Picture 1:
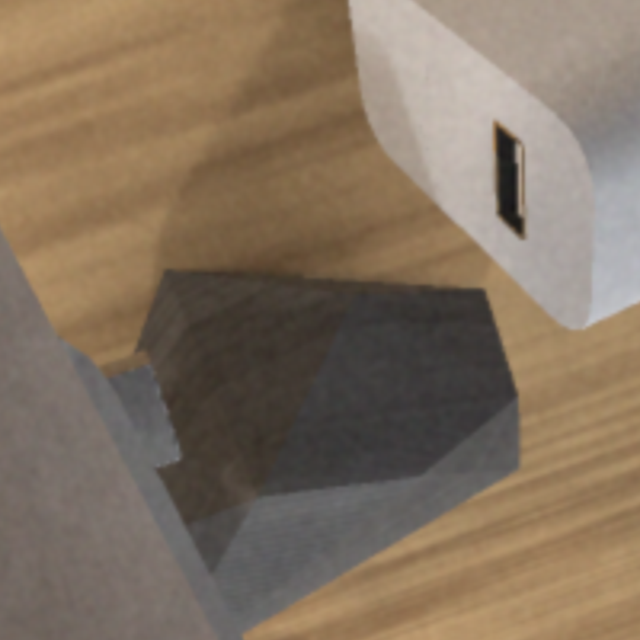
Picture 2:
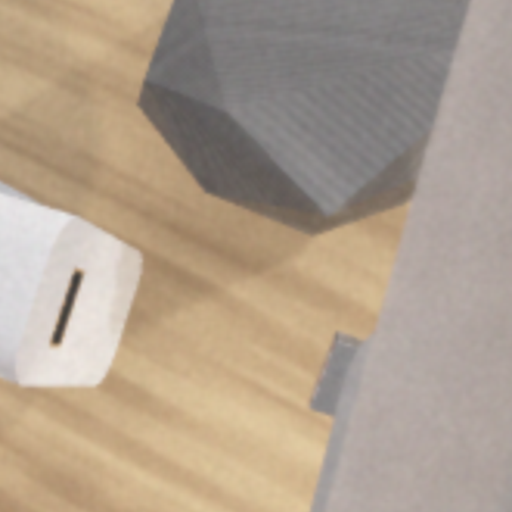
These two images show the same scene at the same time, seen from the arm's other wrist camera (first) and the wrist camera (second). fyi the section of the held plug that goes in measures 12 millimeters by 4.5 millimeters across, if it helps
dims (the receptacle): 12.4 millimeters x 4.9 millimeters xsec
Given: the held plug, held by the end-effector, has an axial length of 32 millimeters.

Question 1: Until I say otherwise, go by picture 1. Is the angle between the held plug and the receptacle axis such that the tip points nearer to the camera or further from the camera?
nearer
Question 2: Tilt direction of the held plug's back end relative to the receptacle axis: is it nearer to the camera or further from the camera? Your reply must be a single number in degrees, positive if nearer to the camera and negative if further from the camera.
-8
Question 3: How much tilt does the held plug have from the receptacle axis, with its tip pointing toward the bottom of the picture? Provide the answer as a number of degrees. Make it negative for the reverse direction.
7
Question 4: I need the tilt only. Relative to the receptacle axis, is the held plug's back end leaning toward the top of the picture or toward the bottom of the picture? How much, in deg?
up, 7°
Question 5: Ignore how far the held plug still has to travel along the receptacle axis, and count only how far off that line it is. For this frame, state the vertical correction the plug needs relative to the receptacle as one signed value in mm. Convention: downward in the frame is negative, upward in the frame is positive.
+5.5 mm
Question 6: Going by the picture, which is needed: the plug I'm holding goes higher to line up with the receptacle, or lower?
higher
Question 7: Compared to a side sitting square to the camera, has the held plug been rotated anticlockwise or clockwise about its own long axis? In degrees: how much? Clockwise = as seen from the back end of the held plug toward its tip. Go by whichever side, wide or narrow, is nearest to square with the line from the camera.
clockwise, 23°
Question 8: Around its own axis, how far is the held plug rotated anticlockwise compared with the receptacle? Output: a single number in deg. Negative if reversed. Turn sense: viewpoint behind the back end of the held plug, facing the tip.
23
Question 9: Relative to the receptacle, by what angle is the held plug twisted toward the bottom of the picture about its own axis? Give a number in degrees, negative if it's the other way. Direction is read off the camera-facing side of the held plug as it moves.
-23
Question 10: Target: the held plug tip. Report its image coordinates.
(164, 404)
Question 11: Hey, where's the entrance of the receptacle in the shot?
(509, 181)
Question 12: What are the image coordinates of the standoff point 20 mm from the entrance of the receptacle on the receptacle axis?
(338, 264)
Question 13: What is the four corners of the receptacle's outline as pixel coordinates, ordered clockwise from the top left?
(495, 122), (521, 145), (523, 237), (498, 214)
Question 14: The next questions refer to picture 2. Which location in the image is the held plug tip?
(322, 369)
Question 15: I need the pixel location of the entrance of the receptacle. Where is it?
(66, 308)
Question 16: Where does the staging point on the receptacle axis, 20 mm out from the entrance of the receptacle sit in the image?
(178, 345)
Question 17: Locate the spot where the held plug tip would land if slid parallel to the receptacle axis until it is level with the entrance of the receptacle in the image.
(66, 283)
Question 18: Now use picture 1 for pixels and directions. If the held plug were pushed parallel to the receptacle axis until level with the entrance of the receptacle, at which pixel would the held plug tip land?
(531, 228)
